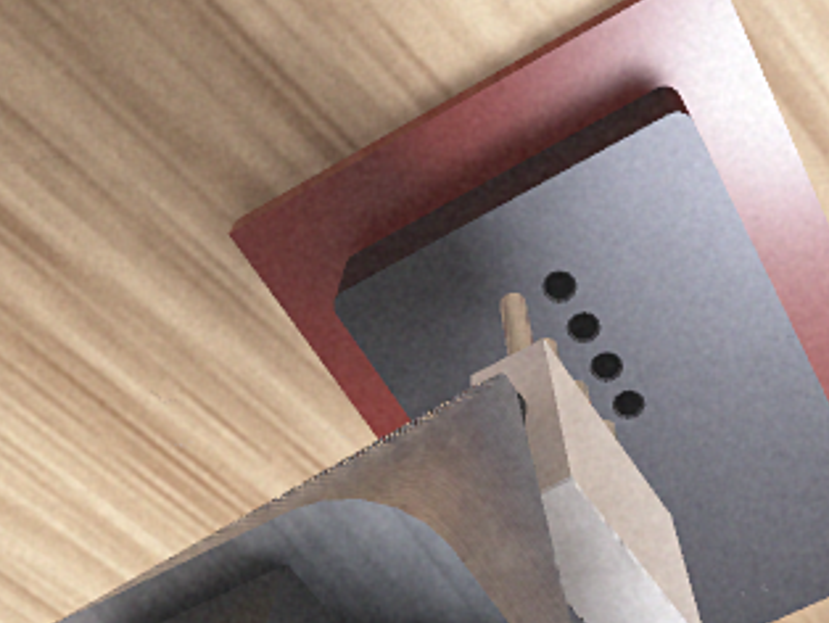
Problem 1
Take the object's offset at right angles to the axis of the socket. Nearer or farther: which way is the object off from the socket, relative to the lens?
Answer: Nearer

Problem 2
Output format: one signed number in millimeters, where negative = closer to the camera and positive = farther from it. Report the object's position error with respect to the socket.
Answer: -17.1

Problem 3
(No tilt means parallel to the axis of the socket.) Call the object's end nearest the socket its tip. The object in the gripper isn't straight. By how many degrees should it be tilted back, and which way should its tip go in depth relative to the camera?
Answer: 13°, tip away from the camera

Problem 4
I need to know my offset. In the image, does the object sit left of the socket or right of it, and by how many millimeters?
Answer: Left of it, 5.2 mm

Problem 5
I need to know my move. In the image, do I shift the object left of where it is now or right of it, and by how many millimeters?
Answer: Right of it, 5.2 mm

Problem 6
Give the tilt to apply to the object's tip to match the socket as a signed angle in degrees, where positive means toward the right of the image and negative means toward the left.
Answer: +4°
